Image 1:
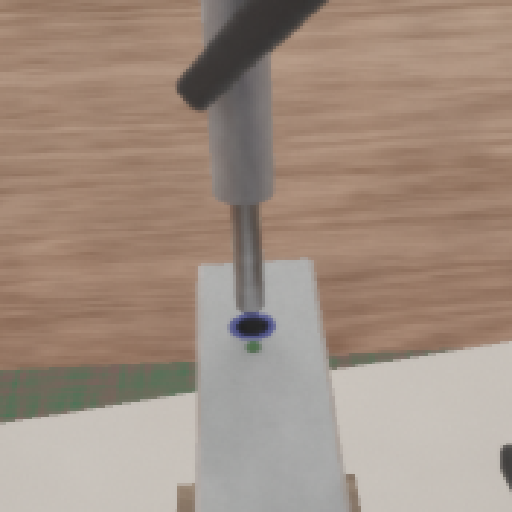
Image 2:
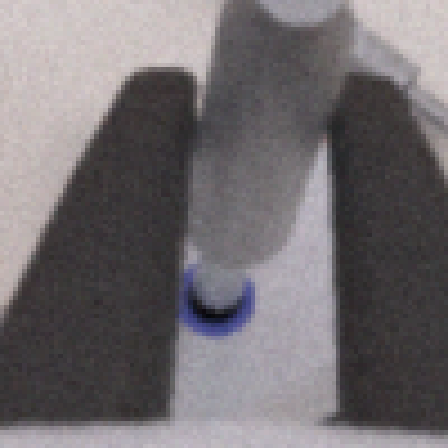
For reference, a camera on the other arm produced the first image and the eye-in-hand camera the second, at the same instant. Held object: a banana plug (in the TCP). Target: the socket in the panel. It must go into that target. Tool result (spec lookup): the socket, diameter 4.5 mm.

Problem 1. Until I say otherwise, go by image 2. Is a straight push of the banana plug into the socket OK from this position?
Yes. It's lined up and straight, so push it straight in.
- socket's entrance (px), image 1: [252, 326]
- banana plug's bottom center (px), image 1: [250, 308]
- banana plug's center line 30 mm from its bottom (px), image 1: [239, 105]
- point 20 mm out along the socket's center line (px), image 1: [245, 197]
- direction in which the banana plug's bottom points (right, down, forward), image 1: [0.04, 0.88, 0.47]
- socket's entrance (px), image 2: [214, 298]
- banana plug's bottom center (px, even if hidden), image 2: [217, 285]
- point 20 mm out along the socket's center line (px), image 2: [235, 220]
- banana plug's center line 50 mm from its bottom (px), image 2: [283, 44]
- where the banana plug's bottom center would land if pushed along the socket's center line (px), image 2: [214, 296]
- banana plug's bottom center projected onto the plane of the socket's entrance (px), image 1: [251, 326]
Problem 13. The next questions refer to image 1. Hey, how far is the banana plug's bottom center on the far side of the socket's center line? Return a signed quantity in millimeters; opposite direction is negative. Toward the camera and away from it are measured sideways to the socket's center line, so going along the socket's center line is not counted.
+0.1
